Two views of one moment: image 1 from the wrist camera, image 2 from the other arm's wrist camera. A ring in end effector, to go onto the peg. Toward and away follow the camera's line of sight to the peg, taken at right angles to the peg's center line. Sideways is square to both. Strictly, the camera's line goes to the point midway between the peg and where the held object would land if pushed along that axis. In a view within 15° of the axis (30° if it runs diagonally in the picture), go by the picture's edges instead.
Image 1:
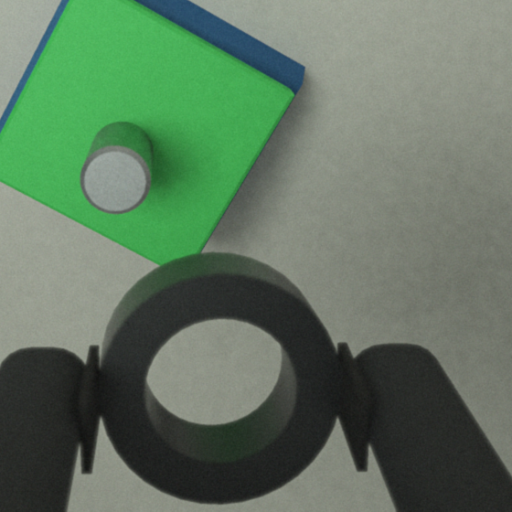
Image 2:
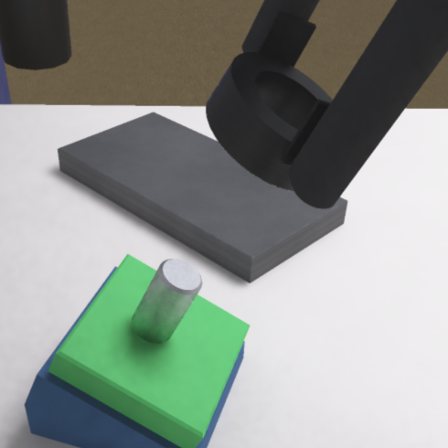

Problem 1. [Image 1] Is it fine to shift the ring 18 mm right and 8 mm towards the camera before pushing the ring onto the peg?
No. That move goes the wrong way. Tilt the ring's rear end 2 degrees left and 5 degrees away from the camera, pivoting on its leading end. Shift the ring 18 mm left and 8 mm towards the camera. Then push it straight on.
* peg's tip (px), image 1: (115, 181)
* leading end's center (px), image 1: (212, 359)
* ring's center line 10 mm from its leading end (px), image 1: (219, 387)
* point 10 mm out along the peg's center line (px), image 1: (111, 194)
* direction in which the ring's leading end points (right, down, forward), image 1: [-0.04, -0.17, 0.98]
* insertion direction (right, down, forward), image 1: [0.01, -0.26, 0.96]
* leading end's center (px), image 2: (265, 140)
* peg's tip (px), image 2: (181, 274)
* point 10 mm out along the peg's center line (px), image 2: (194, 253)
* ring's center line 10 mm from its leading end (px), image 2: (290, 106)
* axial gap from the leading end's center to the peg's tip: 66 mm
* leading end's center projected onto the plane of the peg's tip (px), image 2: (163, 314)
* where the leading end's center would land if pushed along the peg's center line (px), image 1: (199, 220)
